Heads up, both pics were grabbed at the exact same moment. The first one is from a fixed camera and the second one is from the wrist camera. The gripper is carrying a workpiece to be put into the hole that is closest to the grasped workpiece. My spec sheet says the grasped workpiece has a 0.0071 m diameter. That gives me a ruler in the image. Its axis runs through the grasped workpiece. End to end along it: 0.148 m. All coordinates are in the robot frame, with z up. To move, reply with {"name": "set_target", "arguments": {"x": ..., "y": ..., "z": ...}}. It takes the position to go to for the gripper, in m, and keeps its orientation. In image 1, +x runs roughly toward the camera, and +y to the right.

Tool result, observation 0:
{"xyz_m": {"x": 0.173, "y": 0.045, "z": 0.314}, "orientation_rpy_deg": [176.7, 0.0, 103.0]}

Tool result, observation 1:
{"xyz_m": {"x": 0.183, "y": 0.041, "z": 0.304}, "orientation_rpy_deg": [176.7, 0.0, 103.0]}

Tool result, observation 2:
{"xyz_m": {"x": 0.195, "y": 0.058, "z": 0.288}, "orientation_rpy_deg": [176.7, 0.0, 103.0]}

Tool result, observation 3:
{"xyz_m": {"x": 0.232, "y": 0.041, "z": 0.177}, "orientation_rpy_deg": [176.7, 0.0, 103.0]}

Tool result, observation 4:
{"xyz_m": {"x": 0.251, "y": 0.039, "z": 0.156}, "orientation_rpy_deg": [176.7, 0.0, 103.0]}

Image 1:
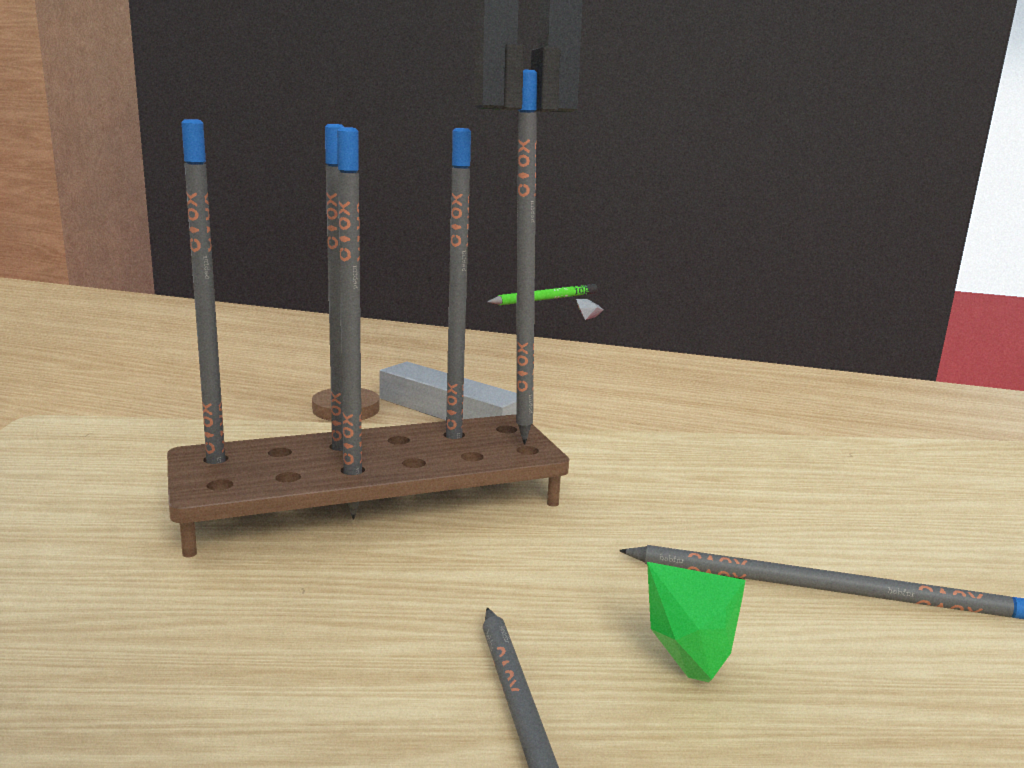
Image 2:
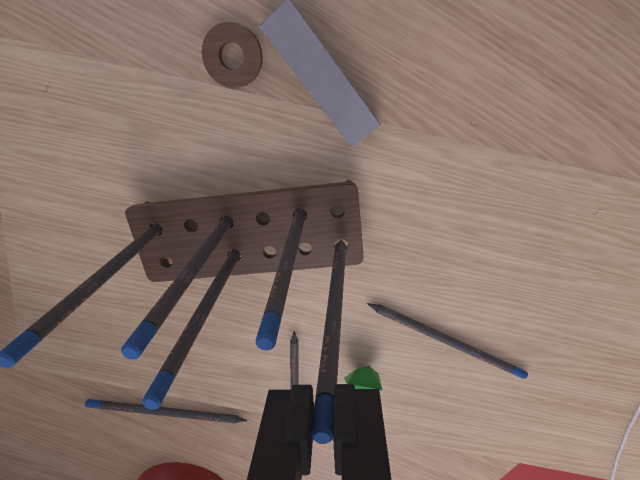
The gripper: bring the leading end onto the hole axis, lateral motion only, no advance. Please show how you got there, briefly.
Now at {"x": 0.251, "y": 0.039, "z": 0.156}
Move by {"x": 0.004, "y": 0.001, "z": 0.000}
x: 0.251 + 0.004 = 0.255
y: 0.039 + 0.001 = 0.040
z: 0.156 + 0.000 = 0.156
Answer: {"name": "set_target", "arguments": {"x": 0.255, "y": 0.040, "z": 0.156}}
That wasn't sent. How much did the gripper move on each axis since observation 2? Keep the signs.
{"x": 0.056, "y": -0.019, "z": -0.132}
